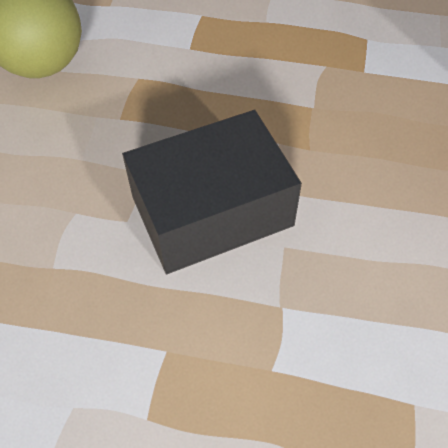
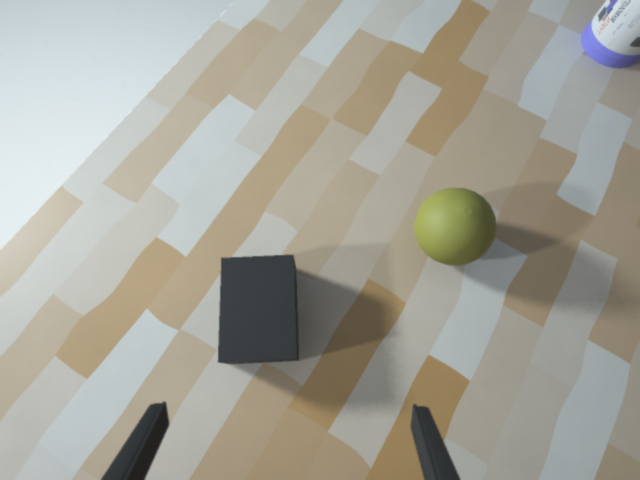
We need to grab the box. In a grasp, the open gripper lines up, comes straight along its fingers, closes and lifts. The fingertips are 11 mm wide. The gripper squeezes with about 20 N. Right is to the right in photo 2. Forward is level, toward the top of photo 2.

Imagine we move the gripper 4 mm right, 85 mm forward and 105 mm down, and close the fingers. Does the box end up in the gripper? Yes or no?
No
